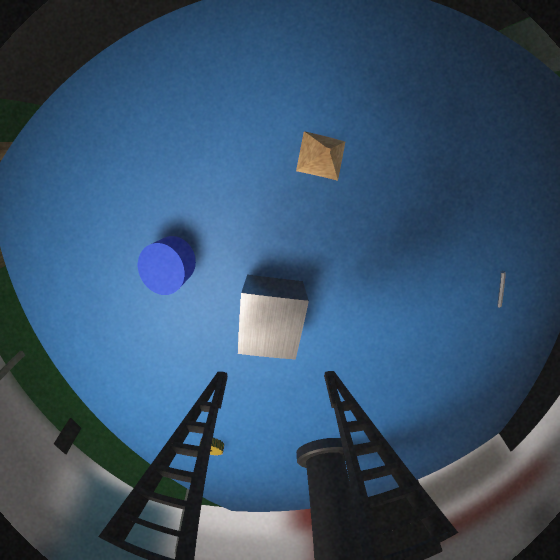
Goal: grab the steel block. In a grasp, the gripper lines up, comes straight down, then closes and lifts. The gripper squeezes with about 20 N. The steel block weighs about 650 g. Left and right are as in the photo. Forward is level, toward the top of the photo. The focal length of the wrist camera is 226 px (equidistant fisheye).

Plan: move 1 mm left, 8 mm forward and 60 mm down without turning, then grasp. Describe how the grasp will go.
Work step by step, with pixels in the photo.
Open fingertips: [237, 315] and [310, 314]
Their height above the table: 10 mm
Way in: clear.
The fingers overlap it by 25 mm from their tips.
Width at the pads: 45 mm
Once gripped, the pads press on it about 5° from head-on.
Weight: about 650 g
Center of mass: [271, 317], 3 mm horizontally from the middle of where it's gripped
The pads can hold that.
Answer: It's held firmly, and lifts cleanly.

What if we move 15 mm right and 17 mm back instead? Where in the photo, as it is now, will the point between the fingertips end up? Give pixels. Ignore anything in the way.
[299, 392]

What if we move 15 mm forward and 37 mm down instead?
[275, 324]
